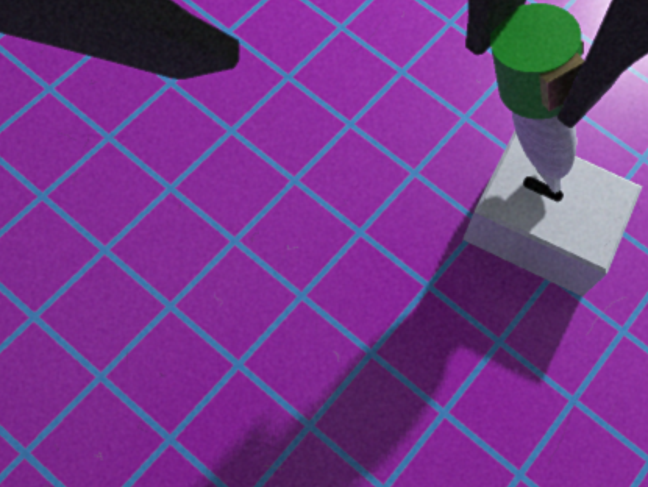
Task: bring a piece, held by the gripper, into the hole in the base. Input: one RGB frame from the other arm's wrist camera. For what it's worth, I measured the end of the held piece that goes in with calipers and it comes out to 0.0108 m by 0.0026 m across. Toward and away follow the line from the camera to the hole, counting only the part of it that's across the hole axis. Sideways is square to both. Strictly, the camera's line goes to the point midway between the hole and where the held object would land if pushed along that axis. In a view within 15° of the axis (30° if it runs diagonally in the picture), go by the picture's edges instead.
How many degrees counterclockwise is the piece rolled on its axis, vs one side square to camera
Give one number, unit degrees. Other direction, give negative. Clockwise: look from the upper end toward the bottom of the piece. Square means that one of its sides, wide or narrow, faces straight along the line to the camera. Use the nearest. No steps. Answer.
+27

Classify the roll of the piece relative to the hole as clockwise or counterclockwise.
clockwise

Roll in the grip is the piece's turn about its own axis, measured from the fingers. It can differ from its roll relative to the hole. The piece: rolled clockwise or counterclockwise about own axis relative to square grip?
clockwise

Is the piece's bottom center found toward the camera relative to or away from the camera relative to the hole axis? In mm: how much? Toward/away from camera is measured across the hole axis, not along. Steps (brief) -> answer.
Bottom at (548, 179), hole at (543, 189)
Gap along the axis ≈ 2.9 mm
Pushed straight in, it lands at (545, 183)
Its miss has a component of 5.8 px away from the camera
Scale that way ≈ 3.07 px/mm
Offset = 5.8 / 3.07 = 1.9 mm
Answer: away, 1.9 mm

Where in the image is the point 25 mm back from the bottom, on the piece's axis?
(542, 122)

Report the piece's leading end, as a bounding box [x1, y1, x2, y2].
[536, 166, 560, 192]

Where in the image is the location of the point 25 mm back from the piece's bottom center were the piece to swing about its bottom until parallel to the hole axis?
(575, 133)

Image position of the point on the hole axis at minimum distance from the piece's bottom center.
(545, 184)
